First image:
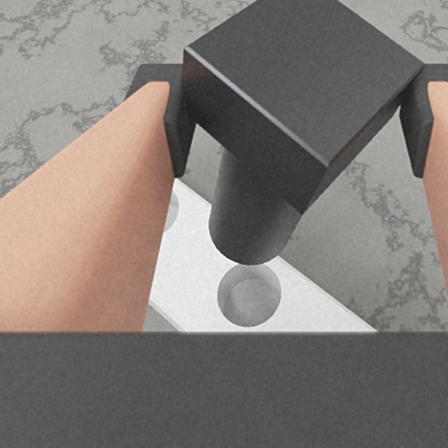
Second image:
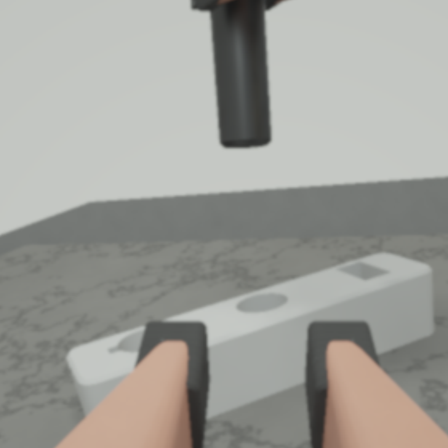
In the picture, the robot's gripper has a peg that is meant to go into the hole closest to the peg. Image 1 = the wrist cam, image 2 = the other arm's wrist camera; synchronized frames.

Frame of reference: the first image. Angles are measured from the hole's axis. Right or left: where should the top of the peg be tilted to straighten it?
left
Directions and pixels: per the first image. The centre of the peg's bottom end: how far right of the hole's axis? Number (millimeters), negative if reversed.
5
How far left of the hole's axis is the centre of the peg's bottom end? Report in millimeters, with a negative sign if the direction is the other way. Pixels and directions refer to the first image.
-5
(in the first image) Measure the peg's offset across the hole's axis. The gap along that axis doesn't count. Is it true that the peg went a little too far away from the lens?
No
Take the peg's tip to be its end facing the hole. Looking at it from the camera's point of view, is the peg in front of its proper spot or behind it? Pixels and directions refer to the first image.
front
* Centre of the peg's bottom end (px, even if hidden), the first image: (249, 227)
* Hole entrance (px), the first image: (249, 293)
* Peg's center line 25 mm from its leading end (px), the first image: (263, 188)
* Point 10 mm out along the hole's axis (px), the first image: (247, 285)
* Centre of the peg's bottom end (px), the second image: (246, 146)
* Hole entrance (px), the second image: (261, 302)
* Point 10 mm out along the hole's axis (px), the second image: (258, 283)
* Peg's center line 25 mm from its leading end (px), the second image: (242, 86)
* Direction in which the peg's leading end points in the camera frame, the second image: [0.06, 0.97, 0.24]
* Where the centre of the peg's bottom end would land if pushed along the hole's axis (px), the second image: (270, 298)
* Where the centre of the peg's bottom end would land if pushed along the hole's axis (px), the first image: (262, 298)
